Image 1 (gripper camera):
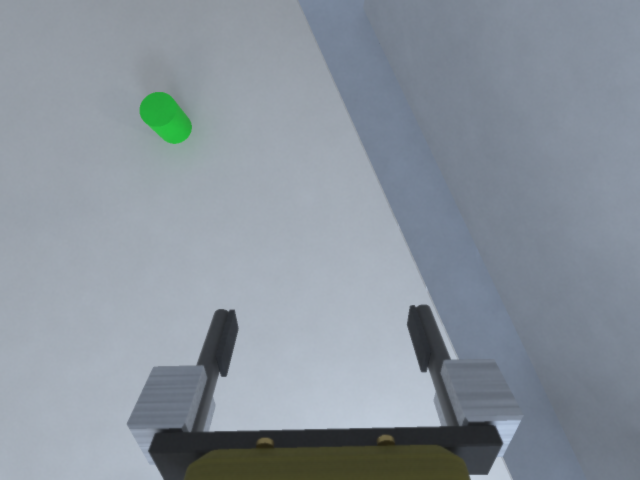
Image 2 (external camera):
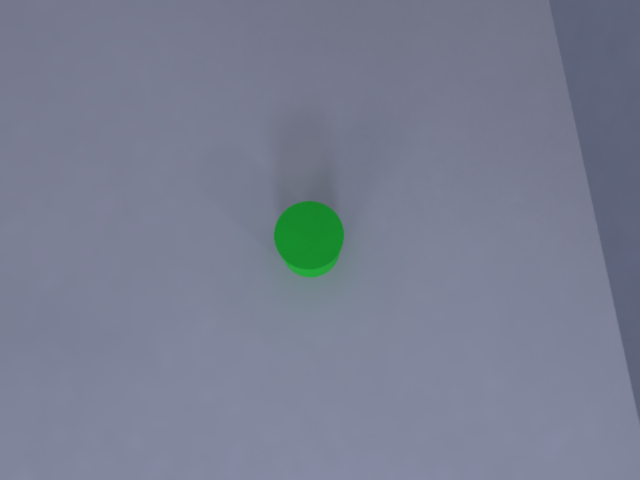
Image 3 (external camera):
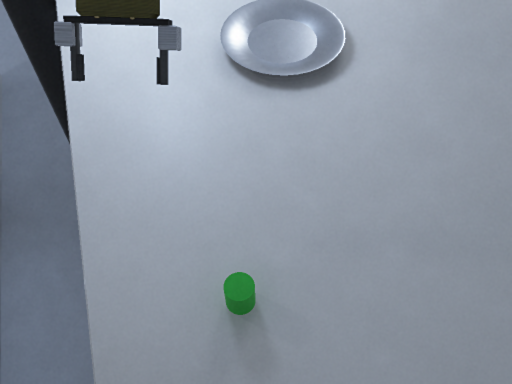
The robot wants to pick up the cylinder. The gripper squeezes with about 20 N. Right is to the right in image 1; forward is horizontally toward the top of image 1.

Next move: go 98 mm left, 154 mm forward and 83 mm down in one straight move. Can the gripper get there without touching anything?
Yes.
